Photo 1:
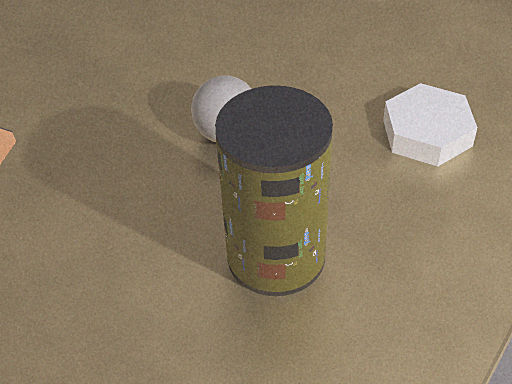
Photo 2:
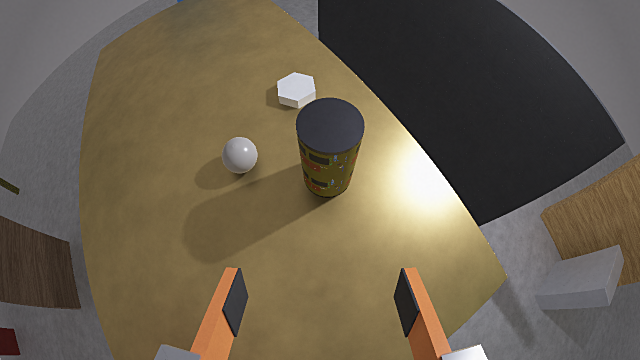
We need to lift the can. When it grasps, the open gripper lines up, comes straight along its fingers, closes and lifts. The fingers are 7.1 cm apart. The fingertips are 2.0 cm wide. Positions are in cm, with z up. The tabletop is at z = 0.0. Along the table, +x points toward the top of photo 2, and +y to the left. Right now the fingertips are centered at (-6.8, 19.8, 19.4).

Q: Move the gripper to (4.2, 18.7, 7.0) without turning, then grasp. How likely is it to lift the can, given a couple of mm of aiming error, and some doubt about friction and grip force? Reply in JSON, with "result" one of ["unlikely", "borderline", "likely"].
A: {"result": "unlikely"}
